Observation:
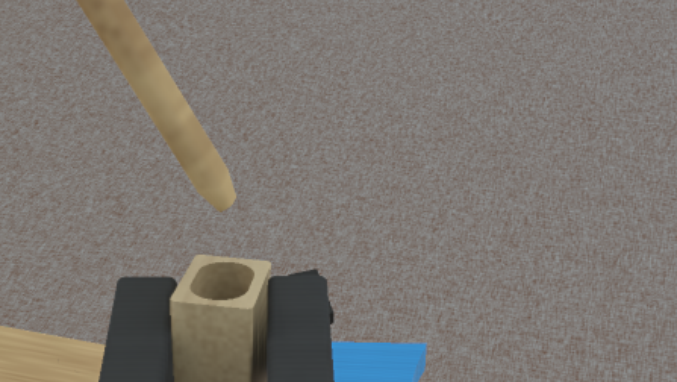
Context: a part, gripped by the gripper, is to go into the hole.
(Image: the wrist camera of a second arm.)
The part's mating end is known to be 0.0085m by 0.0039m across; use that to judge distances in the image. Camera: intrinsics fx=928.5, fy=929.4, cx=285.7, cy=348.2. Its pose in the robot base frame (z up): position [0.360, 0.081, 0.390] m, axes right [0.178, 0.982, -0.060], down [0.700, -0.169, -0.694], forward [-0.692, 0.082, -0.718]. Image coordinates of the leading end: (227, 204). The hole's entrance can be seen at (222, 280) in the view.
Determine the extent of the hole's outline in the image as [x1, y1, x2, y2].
[190, 261, 254, 300]

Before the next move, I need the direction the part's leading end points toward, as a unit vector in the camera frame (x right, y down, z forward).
[0.51, 0.79, 0.34]

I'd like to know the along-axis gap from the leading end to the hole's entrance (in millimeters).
10.3

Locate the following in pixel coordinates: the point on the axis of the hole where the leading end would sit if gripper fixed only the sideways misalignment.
(223, 214)

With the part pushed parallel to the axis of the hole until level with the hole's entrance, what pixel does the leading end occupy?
(227, 268)

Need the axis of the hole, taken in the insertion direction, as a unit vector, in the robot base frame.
[0.26, -0.14, -0.95]

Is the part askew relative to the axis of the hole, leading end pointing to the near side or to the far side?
near side

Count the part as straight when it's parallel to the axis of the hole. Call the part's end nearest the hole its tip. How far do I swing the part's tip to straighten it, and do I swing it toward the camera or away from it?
8°, away from the camera

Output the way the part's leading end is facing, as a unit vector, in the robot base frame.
[0.41, 0.39, -0.83]

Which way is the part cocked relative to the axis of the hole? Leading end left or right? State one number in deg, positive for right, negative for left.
32

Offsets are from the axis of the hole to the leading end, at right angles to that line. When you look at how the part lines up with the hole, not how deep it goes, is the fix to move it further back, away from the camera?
No

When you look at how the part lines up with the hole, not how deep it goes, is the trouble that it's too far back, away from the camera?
Yes

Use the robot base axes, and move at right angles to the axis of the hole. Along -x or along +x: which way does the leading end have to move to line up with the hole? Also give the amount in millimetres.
3.7 mm +x

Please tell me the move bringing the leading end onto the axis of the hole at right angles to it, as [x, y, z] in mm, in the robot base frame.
[3.7, -1.1, 1.2]

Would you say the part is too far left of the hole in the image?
No

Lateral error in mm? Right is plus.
0.7 mm

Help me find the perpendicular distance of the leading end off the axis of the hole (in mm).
4.1
